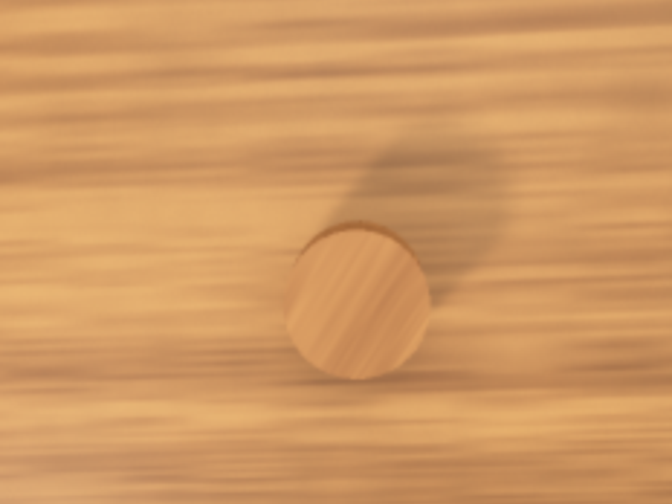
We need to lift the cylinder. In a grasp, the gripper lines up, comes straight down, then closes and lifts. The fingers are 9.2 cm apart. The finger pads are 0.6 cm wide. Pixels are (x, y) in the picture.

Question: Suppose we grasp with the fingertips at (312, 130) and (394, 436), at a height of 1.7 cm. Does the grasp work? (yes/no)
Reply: yes
